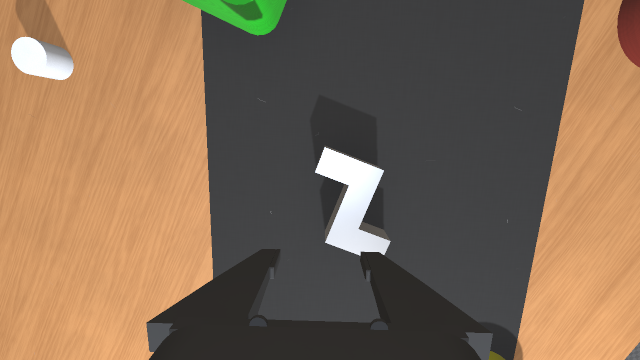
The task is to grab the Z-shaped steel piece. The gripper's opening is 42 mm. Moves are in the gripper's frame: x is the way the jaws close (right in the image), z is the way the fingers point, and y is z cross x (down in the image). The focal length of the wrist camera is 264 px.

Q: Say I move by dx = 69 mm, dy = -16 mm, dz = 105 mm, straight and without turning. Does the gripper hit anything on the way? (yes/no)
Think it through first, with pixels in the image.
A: Path of the gripper's tip: (320, 254) to (397, 186)
Height above the table: 107 mm to 2 mm
After 98 mm, a finger hits the Z-shaped steel piece at (359, 199).
Answer: yes
